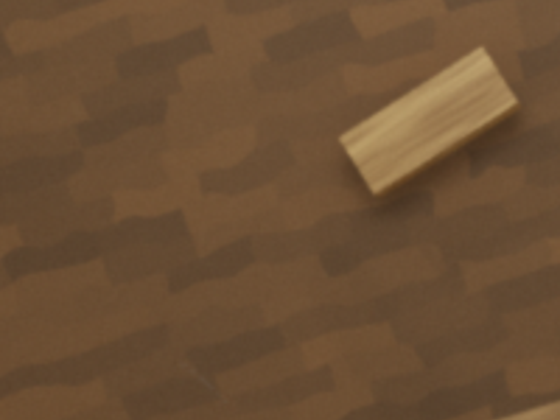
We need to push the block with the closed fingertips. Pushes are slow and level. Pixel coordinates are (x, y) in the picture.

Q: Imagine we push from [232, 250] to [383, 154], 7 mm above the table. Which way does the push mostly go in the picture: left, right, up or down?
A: right

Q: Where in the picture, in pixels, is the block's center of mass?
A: [431, 122]

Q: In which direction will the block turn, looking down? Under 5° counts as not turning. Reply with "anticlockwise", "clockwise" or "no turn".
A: no turn
